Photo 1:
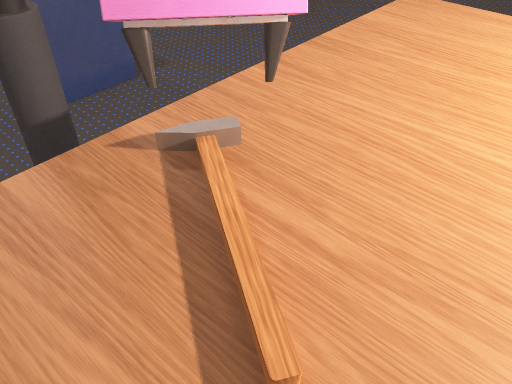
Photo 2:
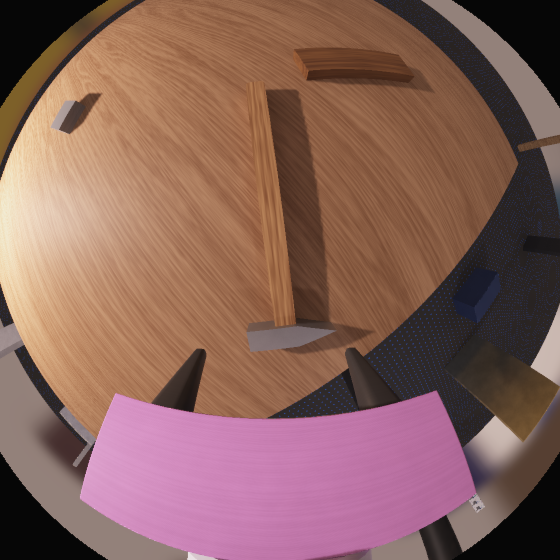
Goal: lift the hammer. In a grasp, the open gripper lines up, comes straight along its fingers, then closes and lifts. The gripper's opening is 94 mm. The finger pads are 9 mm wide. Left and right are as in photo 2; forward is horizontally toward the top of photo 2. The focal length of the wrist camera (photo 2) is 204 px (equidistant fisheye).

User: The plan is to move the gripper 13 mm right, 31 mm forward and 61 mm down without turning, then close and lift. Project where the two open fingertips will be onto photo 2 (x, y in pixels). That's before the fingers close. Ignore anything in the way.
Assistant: (236, 287) and (340, 286)

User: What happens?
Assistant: It's held firmly, and lifts cleanly.
